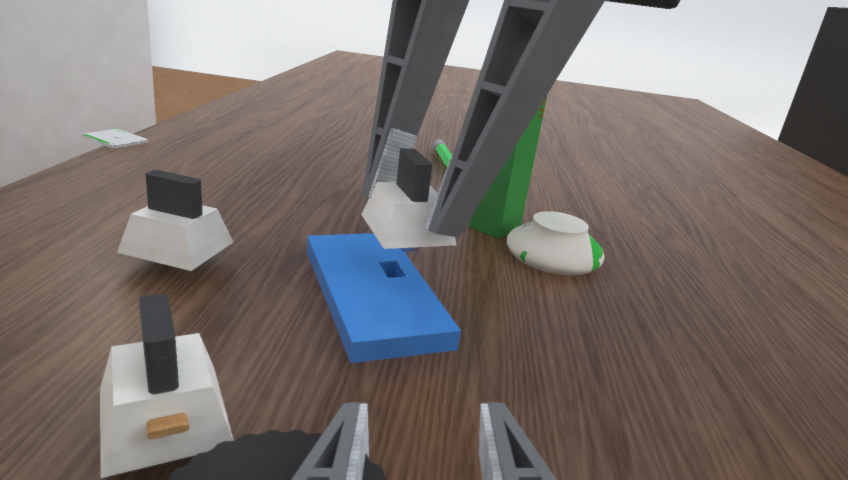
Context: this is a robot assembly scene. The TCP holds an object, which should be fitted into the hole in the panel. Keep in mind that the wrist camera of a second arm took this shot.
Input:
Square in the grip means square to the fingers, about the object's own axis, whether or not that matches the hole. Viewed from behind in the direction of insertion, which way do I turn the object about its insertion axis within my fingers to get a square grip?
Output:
Anticlockwise
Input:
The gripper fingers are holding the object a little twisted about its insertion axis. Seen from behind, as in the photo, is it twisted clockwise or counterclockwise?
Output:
Clockwise
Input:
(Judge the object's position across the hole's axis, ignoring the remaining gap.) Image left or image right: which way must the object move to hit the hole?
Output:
Image left
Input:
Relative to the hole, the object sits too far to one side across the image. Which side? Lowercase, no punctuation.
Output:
right
